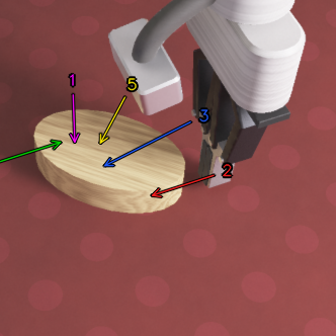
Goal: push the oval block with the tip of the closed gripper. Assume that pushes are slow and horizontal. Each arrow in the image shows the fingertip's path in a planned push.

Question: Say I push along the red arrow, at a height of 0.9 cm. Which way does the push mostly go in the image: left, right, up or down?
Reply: left

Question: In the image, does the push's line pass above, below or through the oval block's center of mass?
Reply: Below it

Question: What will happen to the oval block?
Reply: It slides, and turns clockwise by about 20° (seen from above).
